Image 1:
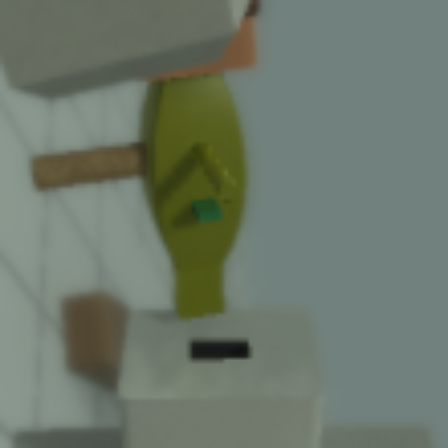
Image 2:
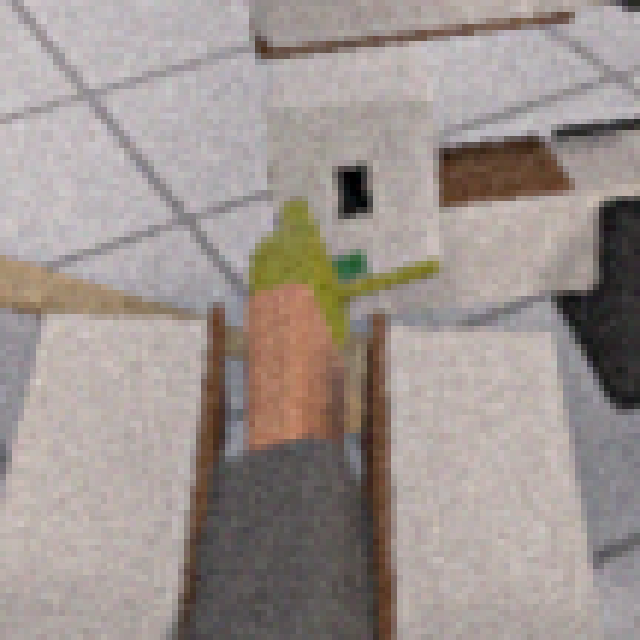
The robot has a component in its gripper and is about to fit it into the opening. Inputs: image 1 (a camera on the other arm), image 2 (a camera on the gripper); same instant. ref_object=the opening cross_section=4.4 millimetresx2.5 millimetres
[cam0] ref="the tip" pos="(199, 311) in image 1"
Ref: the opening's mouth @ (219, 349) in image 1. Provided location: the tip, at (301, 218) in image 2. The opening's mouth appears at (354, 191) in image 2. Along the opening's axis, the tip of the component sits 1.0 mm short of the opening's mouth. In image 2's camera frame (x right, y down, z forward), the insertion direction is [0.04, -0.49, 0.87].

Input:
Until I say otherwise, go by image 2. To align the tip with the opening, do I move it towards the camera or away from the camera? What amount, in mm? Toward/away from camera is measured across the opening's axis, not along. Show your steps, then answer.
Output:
Image 2: tip at (301, 218), opening at (354, 191)
Image 1: tip at (199, 311), opening at (219, 349)
Let g be the gap along the axis, d the offset away from image 2's camera, and s the offset to the right in image 2
s ≈ -4.2 mm
In image 2 it looks 2.1 mm out along the axis: 0.41 g + 0.91 d + 0.04 s = 2.1
In image 1 it looks 3.2 mm out along the axis: 0.85 g + 0.05 d - 0.52 s = 3.2
Solving: g = 1.1 mm, d = 2.0 mm
Answer: towards, 2.0 mm
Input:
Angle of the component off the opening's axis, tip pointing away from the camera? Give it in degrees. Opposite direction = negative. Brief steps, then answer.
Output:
If it were straight, the component would be seen about 25° from end-on
It's seen about 27° from end-on
Its back end leans 27 - 25 = 2° away from the camera, so its tip points towards the camera
Answer: -2
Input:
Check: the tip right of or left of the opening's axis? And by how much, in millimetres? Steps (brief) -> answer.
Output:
Tip at (301, 218), opening at (354, 191)
Gap along the axis ≈ 1.0 mm
Pushed straight in, it lands at (301, 213)
Its miss has a component of 51.8 px left
Scale that way ≈ 12.2 px/mm
Offset = 51.8 / 12.2 = 4.2 mm
Answer: left, 4.2 mm
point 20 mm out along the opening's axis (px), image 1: (217, 91)
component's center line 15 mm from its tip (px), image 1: (190, 129)
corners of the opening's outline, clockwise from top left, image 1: (192, 342), (246, 341), (247, 357), (191, 358)
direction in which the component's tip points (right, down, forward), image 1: [0.06, 0.80, 0.60]
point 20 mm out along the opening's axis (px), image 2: (357, 310)
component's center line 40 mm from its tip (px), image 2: (289, 538)
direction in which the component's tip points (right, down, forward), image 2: [0.04, -0.51, 0.86]
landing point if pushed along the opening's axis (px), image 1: (200, 322)
